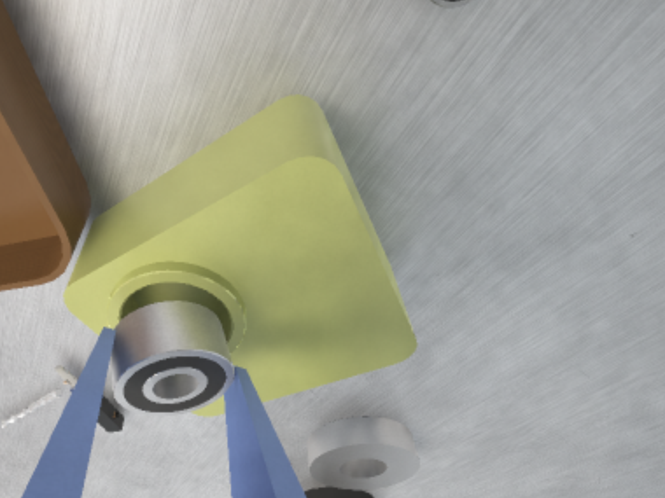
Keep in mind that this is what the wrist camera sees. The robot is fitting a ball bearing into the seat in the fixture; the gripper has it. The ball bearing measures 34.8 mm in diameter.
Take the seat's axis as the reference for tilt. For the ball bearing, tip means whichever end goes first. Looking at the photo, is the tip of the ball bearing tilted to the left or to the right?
To the left.
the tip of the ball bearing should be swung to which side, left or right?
right
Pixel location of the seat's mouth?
(175, 325)
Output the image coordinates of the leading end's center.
(166, 339)
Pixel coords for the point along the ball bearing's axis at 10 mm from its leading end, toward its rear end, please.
(171, 366)
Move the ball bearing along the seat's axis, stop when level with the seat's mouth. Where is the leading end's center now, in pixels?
(169, 324)
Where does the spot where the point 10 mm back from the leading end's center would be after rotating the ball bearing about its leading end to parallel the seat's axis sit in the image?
(162, 365)
